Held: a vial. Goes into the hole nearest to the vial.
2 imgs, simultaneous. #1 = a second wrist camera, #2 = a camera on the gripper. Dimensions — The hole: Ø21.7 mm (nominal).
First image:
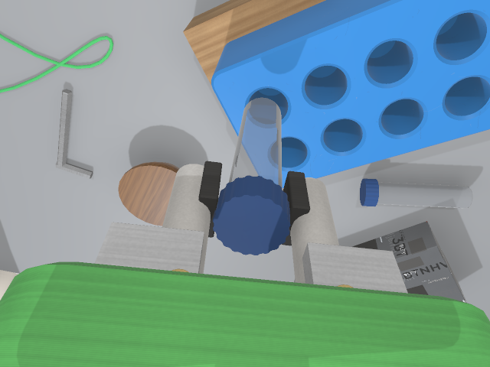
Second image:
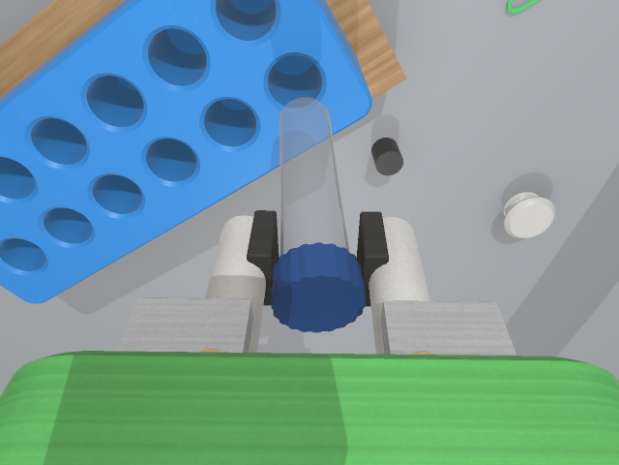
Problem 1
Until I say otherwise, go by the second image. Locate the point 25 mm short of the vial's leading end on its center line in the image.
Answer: (307,158)
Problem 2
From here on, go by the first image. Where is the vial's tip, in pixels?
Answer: (262,115)
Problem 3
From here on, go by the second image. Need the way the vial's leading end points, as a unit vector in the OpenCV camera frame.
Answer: [-0.06, -0.70, 0.71]
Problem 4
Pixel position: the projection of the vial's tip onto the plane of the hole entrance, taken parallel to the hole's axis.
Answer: (302,97)
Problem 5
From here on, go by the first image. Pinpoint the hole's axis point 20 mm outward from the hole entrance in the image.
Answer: (266,127)
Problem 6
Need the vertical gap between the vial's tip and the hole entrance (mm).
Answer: 18.8
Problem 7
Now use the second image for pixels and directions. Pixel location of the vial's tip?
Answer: (304,118)
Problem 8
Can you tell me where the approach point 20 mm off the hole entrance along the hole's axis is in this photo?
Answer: (296,105)
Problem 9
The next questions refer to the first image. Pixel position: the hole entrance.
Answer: (267,108)
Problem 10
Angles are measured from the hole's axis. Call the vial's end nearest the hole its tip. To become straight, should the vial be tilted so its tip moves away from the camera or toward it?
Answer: It should be tilted so its tip moves toward the camera.
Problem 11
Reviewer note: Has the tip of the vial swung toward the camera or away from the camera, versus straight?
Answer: The tip has swung 6° away from the camera.
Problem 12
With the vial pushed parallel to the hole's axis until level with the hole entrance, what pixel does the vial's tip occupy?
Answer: (264,97)
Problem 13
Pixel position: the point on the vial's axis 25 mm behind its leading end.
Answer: (259,137)
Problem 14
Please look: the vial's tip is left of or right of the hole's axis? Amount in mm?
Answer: 2.5 mm left
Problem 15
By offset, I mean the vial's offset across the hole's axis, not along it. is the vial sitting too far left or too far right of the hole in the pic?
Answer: too far left
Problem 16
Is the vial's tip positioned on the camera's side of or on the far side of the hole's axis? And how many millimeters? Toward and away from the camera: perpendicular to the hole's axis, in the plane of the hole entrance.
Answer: 5.7 mm to the camera's side
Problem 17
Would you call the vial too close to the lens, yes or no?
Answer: Yes
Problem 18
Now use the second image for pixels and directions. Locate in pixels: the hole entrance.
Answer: (295,84)
